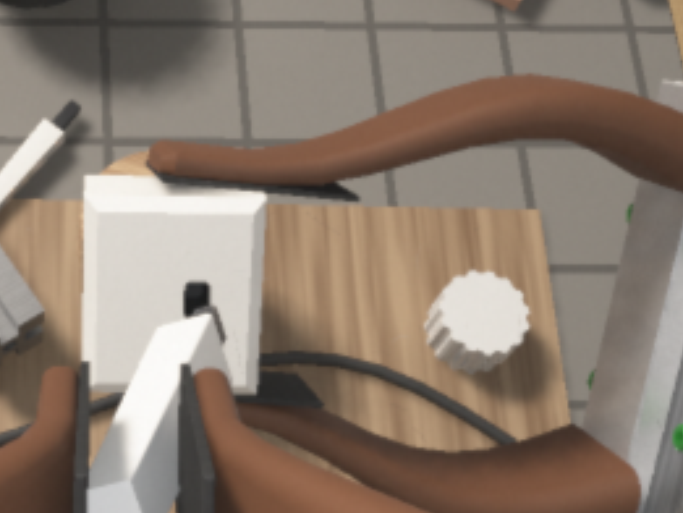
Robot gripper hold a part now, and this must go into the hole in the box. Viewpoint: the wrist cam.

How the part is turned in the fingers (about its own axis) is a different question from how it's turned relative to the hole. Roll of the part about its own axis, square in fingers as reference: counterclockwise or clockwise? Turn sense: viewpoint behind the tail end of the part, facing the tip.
Counterclockwise
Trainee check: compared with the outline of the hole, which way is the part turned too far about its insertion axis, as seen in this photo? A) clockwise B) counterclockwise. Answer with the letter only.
B
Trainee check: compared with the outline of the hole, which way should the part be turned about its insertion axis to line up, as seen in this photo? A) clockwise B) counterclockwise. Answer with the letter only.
A
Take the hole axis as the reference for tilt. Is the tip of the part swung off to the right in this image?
Yes.
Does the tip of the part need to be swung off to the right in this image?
No.
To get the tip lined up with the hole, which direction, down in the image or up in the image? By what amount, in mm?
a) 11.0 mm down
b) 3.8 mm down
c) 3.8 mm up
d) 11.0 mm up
b
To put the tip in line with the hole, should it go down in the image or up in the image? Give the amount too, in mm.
3.8 mm down
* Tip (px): [210, 325]
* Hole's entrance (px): [196, 300]
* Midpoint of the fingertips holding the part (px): [133, 436]
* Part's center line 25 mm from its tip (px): [183, 379]
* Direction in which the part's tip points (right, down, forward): [0.20, -0.29, 0.94]
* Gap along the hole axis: 28.1 mm
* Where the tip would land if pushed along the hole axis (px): [197, 277]
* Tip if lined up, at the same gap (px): [209, 351]
